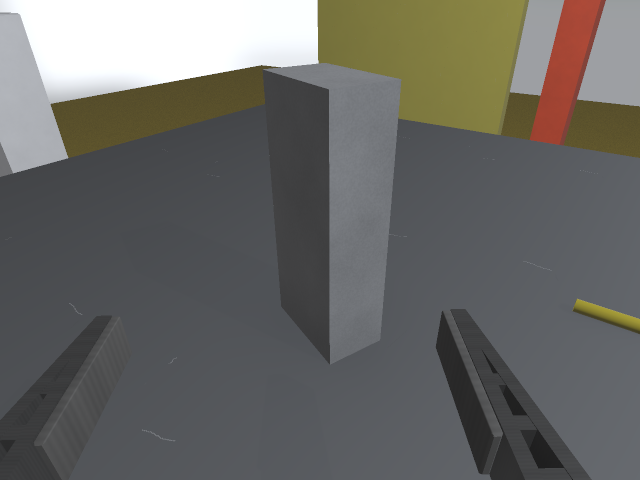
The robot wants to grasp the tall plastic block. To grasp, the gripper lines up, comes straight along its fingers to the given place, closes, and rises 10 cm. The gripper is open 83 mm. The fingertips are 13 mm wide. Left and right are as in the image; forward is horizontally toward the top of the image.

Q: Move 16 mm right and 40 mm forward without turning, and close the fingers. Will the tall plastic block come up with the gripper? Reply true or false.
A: false

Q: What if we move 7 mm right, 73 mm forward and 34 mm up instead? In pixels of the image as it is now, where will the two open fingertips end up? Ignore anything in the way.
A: (199, 129) and (420, 125)

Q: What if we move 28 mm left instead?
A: (21, 335) and (332, 329)
